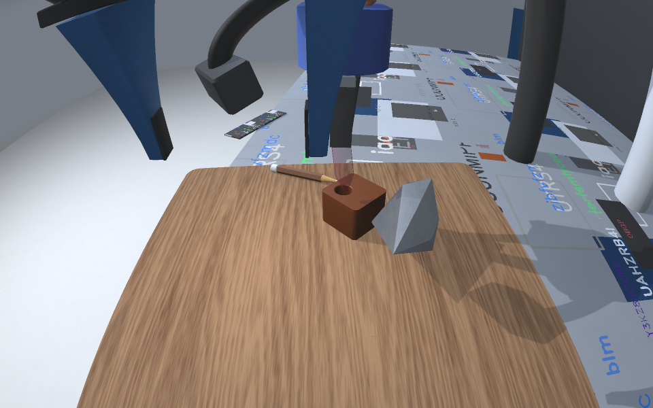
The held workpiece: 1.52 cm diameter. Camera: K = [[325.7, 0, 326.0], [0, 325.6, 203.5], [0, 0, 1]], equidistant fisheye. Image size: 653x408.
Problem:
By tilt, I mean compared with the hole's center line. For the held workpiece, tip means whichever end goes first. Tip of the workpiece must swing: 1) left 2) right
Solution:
1

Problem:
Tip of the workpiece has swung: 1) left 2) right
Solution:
2

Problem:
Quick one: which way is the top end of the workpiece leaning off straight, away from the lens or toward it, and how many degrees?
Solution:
Away from the lens, 6.8°

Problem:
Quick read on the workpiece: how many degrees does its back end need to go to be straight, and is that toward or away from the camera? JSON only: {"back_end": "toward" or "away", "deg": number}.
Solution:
{"back_end": "toward", "deg": 6.8}

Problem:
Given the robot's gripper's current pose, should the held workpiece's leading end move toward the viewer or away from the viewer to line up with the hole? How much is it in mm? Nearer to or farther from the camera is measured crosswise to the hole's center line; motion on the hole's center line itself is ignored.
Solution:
away, 16 mm

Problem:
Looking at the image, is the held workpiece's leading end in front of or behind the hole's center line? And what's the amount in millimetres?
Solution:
in front, 16 mm

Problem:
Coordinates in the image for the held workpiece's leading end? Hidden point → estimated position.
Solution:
(346, 189)

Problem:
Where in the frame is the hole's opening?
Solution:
(343, 189)

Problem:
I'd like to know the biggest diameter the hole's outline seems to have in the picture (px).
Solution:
18 px

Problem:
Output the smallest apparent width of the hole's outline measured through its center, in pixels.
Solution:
10 px

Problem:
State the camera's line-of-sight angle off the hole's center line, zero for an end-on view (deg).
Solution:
55.5 deg

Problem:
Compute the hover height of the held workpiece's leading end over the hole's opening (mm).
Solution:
10 mm

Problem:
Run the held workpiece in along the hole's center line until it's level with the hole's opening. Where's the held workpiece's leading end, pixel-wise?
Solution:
(345, 200)
